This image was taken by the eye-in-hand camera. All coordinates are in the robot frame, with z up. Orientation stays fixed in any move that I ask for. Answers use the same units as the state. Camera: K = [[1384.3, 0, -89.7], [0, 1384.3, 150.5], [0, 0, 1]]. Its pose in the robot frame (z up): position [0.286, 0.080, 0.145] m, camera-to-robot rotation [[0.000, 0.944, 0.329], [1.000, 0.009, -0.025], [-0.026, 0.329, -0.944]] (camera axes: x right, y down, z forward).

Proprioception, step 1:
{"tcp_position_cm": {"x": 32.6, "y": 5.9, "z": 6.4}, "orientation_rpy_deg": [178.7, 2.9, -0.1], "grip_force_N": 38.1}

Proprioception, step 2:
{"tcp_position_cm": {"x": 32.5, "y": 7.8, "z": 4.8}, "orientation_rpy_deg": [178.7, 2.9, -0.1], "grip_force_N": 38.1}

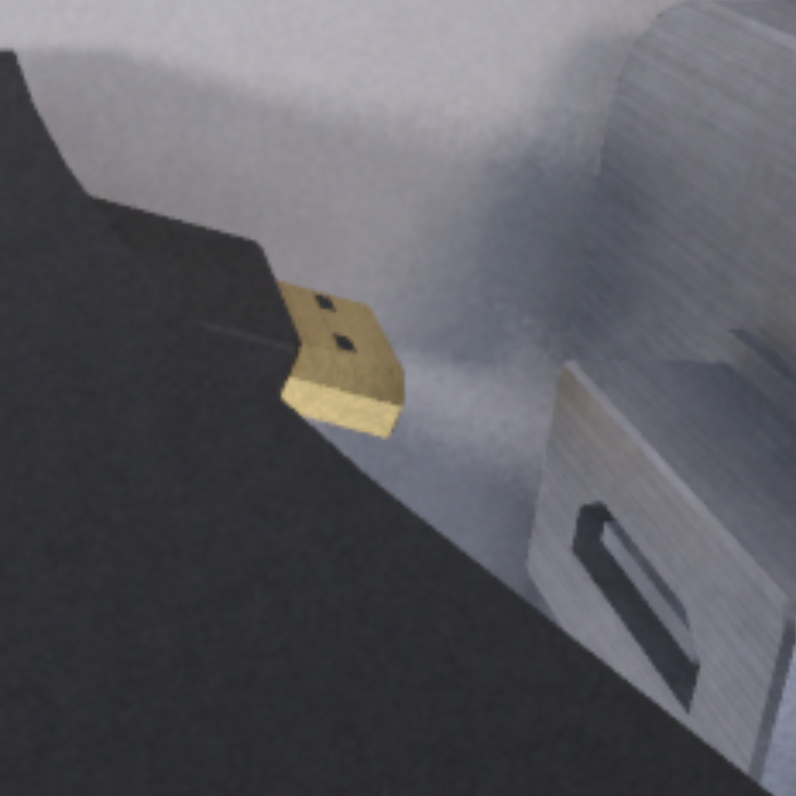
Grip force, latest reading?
38.1 N
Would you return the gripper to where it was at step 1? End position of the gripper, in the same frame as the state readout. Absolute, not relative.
{"x": 32.6, "y": 5.9, "z": 6.4}
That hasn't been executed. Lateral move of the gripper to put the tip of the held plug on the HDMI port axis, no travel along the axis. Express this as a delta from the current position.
{"x": 0.1, "y": 0.0, "z": 2.6}
